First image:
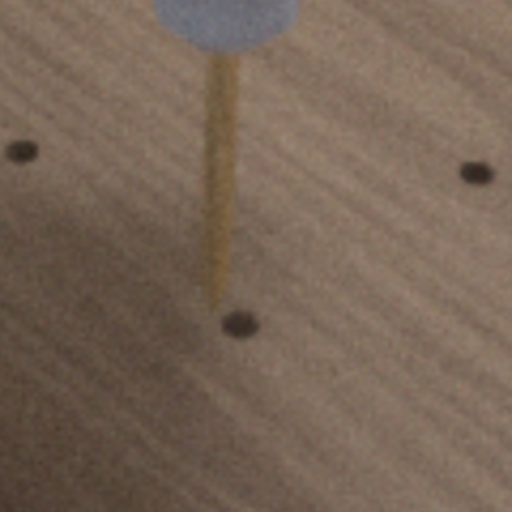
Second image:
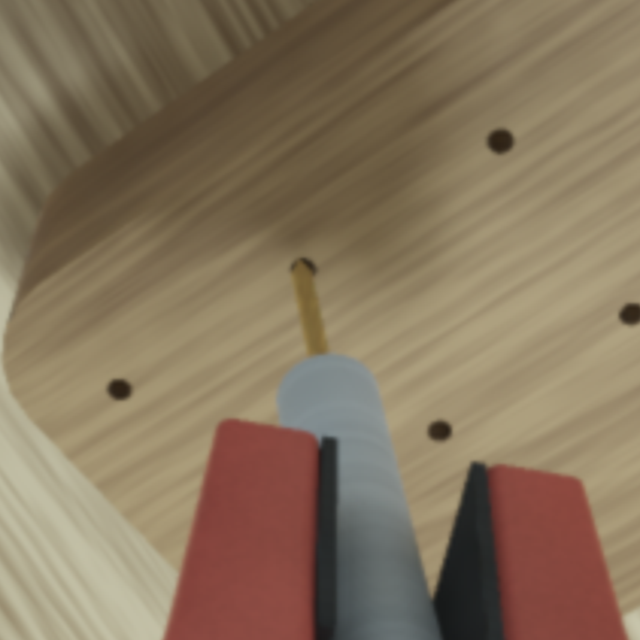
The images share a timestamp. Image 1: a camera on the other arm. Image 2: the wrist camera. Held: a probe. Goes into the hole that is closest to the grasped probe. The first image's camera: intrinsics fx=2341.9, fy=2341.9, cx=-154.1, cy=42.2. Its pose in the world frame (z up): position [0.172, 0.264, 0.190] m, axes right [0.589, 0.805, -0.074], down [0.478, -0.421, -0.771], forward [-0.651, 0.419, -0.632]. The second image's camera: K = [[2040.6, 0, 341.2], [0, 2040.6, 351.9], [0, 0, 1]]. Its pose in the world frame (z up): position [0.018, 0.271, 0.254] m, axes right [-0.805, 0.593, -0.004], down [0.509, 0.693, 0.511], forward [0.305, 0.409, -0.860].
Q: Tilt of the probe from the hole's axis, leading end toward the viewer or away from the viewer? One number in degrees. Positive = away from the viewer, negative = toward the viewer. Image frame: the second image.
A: -1
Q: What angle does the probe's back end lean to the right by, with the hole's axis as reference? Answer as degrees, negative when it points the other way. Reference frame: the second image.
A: 7
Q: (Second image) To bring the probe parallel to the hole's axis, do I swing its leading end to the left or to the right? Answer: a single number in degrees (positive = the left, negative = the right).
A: -7
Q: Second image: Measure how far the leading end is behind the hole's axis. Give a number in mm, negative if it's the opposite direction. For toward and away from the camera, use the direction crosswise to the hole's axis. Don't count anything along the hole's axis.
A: -2.1
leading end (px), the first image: (212, 313)
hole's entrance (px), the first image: (240, 325)
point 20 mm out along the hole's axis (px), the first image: (249, 126)
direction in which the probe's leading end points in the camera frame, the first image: [0.05, 0.85, 0.53]
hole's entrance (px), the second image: (303, 269)
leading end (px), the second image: (298, 260)
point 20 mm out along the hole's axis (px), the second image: (299, 365)
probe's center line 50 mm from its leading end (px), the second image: (358, 543)
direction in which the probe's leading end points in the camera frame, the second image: [-0.12, -0.53, 0.84]
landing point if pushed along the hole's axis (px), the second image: (299, 252)
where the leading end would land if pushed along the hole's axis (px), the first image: (212, 331)
